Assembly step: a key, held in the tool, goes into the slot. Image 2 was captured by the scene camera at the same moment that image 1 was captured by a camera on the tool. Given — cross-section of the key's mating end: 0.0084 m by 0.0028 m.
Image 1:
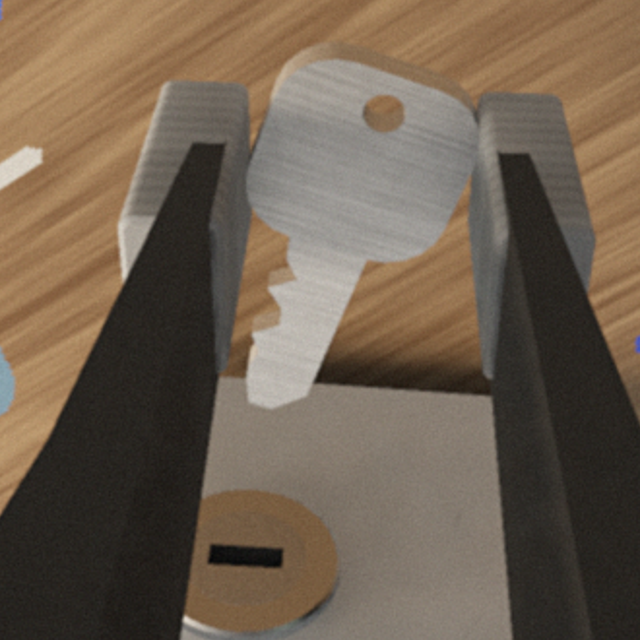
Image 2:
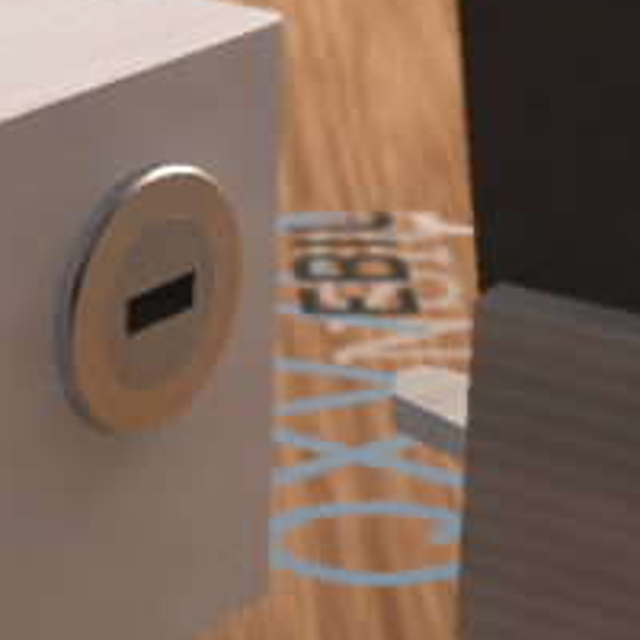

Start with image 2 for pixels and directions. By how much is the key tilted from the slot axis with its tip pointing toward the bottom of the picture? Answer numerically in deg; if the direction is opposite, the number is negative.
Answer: -7
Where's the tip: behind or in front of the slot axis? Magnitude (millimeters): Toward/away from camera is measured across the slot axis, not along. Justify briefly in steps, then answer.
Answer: Image 2: tip at (408, 385), slot at (160, 303)
Image 1: tip at (261, 397), slot at (245, 556)
Let g be the gap along the axis, d the offset away from image 2's camera, and s the offset downward in image 2
s ≈ 0.7 mm
In image 2 it looks 19.9 mm out along the axis: 0.81 g + 0.58 d = 19.9
In image 1 it looks 0.6 mm across the axis (right is positive): -0.88 d + 0.48 s = 0.6
Solving: g = 24.8 mm, d = -0.3 mm
Answer: 0.3 mm in front
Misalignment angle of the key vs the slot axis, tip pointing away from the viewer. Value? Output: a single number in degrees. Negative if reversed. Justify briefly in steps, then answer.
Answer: If it were straight, the key would be seen about 59° from end-on
It's seen about 47° from end-on
Its back end leans 59 - 47 = 12° toward the viewer, so its tip points away from the viewer
Answer: 12
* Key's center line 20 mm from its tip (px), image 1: (320, 255)
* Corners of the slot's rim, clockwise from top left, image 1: (210, 544), (283, 548), (282, 569), (206, 564)
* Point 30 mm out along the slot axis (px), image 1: (258, 361)
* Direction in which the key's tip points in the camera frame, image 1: [-0.37, 0.79, 0.49]
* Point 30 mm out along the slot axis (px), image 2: (471, 394)
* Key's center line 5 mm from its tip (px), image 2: (452, 406)
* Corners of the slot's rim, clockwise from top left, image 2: (125, 300), (194, 270), (193, 306), (125, 337)
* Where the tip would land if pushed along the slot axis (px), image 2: (156, 310)
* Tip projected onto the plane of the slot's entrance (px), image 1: (250, 553)
